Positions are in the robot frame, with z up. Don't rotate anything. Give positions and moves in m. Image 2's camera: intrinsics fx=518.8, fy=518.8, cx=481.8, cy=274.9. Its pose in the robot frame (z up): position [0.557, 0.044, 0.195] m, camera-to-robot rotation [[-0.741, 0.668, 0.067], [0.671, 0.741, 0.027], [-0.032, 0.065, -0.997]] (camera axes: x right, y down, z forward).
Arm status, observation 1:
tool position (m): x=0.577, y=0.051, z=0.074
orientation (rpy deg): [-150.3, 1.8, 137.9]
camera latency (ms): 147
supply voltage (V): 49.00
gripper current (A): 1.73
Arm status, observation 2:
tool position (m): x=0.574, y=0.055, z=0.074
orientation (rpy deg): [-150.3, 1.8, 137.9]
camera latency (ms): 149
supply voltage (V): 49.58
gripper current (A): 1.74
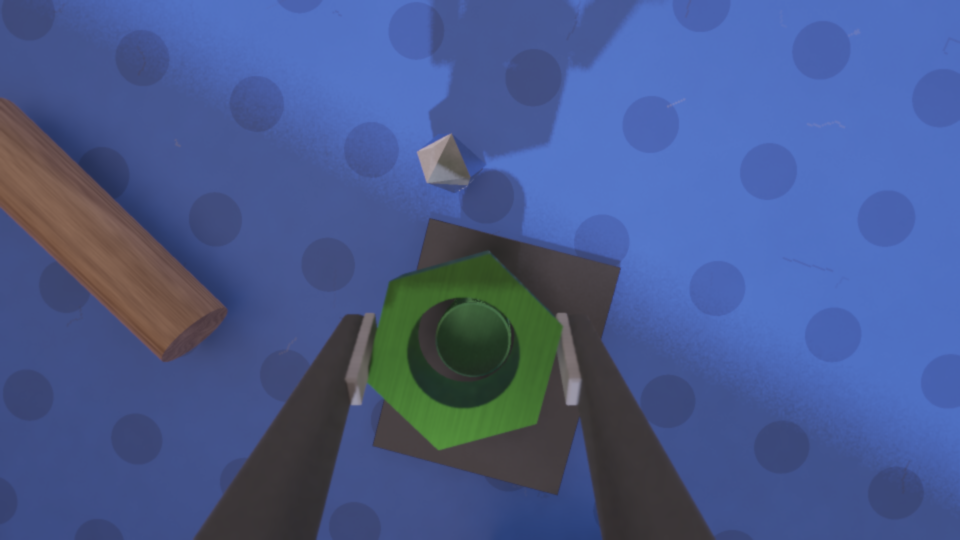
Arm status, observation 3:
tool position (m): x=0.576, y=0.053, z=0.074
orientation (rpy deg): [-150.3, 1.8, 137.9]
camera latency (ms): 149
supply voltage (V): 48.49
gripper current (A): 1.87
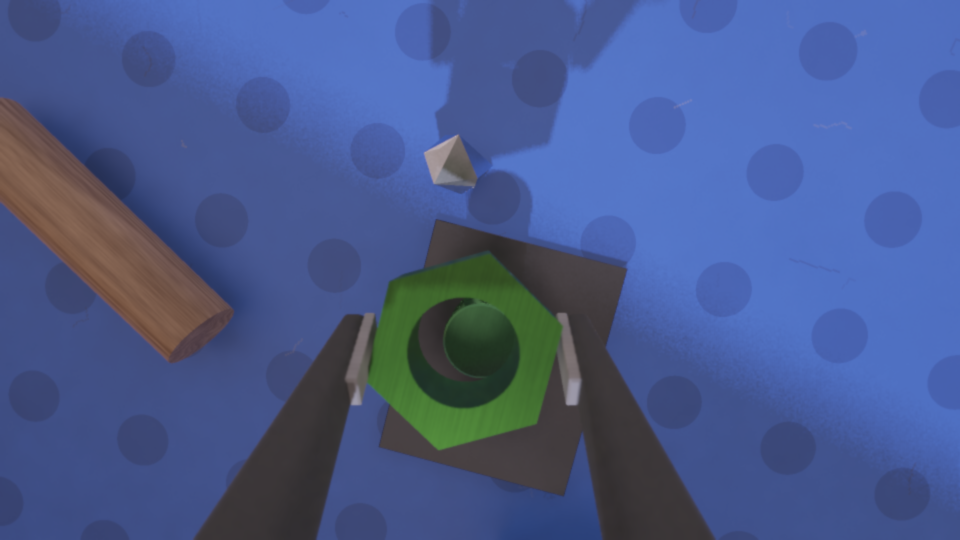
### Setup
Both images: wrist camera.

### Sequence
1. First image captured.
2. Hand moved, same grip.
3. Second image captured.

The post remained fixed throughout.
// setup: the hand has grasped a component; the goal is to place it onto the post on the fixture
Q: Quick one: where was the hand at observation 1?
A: x=0.577, y=0.051, z=0.074
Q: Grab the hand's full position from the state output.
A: x=0.576, y=0.053, z=0.074
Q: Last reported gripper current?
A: 1.87 A
